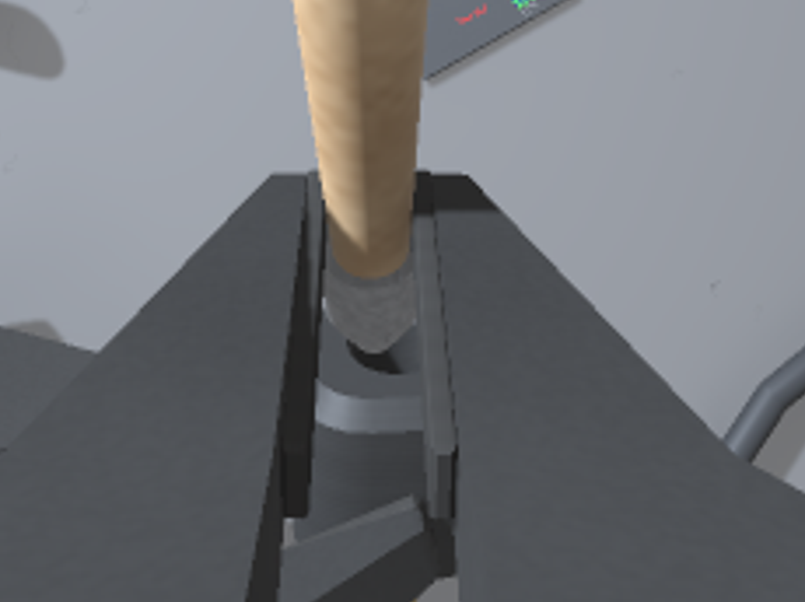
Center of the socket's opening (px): (395, 342)
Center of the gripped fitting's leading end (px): (374, 334)
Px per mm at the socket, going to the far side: 6.6
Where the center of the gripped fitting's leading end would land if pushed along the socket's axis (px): (373, 415)

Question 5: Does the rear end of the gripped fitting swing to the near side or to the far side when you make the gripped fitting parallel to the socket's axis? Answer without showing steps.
Far side

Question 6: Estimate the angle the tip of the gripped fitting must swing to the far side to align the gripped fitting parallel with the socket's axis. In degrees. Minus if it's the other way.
-22

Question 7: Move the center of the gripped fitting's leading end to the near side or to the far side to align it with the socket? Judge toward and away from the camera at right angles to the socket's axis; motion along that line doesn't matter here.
Far side

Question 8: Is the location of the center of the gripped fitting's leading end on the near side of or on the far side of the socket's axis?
Near side
